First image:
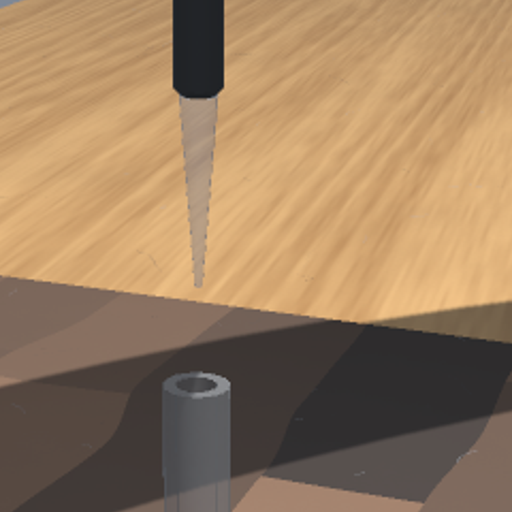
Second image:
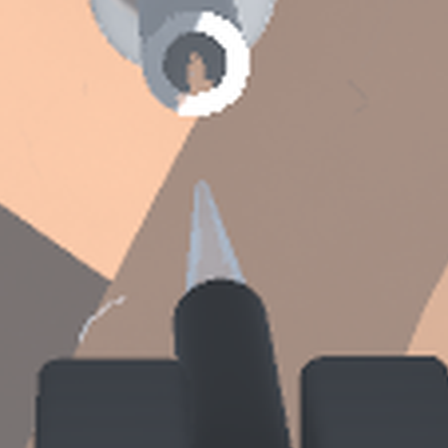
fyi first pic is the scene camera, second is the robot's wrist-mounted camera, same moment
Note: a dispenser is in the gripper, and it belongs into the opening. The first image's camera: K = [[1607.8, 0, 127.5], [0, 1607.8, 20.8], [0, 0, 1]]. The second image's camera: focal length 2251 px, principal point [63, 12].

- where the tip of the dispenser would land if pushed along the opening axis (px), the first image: [199, 401]
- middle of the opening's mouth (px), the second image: [195, 63]
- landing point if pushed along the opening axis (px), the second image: [193, 132]
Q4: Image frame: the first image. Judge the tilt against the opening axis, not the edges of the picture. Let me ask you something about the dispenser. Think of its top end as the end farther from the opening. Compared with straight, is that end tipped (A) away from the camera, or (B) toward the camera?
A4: B
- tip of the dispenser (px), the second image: [201, 187]
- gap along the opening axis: 16 mm
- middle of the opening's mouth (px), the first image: [196, 384]
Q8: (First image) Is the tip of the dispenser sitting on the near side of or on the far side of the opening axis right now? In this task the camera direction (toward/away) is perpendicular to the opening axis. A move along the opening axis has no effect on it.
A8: near side
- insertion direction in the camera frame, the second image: [0.01, -0.23, 0.97]
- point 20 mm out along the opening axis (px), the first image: [195, 244]
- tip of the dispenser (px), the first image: [198, 286]
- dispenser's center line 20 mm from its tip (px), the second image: [214, 283]
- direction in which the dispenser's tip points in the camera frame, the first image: [0.01, 0.98, 0.19]
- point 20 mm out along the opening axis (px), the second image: [206, 127]
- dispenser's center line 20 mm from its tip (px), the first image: [198, 141]
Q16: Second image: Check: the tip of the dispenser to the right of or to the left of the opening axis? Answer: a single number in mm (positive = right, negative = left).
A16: -1
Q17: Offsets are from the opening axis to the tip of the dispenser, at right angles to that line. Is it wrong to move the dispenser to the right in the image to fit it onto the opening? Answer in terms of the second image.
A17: No
